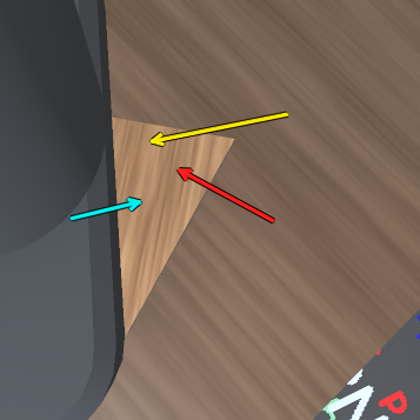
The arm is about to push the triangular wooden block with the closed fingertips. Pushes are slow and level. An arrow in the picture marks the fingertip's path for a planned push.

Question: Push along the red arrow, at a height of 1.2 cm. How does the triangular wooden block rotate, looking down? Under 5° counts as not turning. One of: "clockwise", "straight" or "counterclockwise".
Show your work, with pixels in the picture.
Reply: The push goes from (272, 220) to (179, 170).
In the picture, it goes mostly left.
The center of mass is at (154, 199).
The push's line passes above the center of mass.
Pushing left, above the center of mass, turns it counterclockwise.
Answer: counterclockwise
